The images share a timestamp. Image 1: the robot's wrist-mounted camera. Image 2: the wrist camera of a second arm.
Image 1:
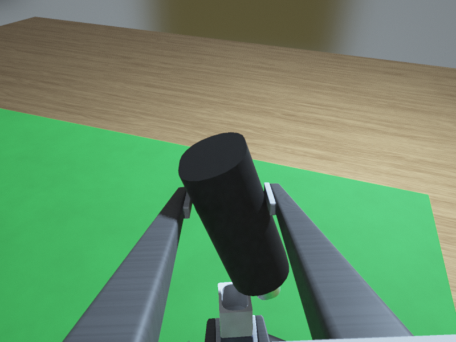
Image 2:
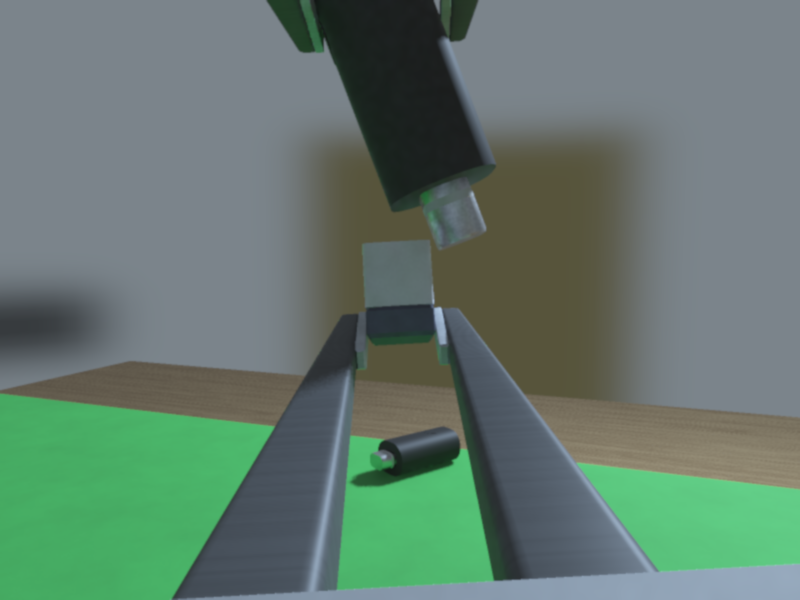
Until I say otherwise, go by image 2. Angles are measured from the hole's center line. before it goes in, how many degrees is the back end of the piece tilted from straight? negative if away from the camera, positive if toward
+11°
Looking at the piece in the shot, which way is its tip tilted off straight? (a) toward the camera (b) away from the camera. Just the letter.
b
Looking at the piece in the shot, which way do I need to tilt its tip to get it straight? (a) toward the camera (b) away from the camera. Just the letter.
a
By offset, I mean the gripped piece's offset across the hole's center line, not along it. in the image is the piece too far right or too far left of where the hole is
too far right
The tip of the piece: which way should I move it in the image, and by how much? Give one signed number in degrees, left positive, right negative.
17°
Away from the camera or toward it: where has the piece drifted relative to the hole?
Away from it
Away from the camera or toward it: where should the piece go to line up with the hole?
Toward it
